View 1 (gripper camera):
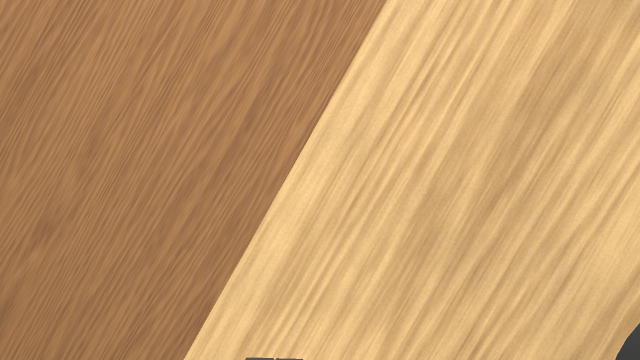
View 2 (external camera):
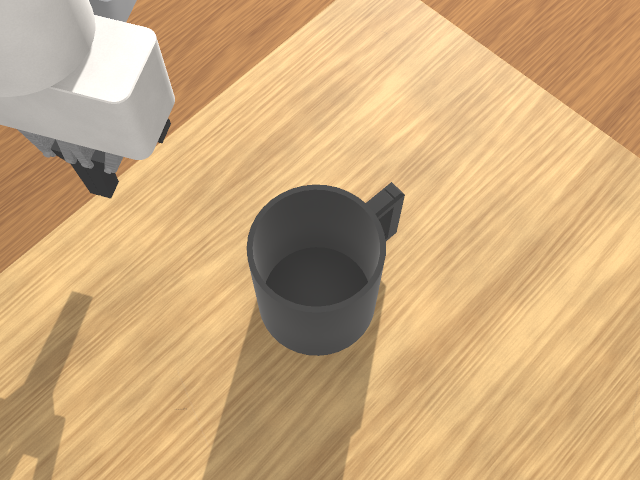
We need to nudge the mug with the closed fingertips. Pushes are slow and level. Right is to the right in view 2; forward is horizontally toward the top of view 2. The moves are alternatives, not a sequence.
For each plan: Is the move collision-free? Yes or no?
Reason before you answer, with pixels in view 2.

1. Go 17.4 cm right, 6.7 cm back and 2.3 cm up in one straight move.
Path of the gripper's tip: (104, 187) to (368, 267)
Height above the table: 4.2 cm to 6.5 cm
After 10.0 cm, a finger hits the mug at (255, 219).
Answer: No

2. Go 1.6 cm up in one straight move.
Path of the gripper's tip: (104, 187) to (98, 175)
Height above the table: 4.2 cm to 5.8 cm
Nothing is in the way.
Answer: Yes

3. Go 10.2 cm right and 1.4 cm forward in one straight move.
Path of the gripper's tip: (104, 187) to (257, 168)
Height above the table: 4.2 cm to 4.2 cm
Nothing is in the way.
Answer: Yes

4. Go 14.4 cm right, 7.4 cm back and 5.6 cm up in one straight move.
Path of the gripper's tip: (104, 187) to (317, 255)
Height above the table: 4.2 cm to 9.8 cm
After 11.5 cm, a finger hits the mug at (251, 226).
Answer: No

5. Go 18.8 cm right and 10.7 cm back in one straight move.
Path of the gripper's tip: (104, 187) to (390, 340)
Height above the table: 4.2 cm to 4.2 cm
After 9.2 cm, a finger hits the mug at (250, 226).
Answer: No
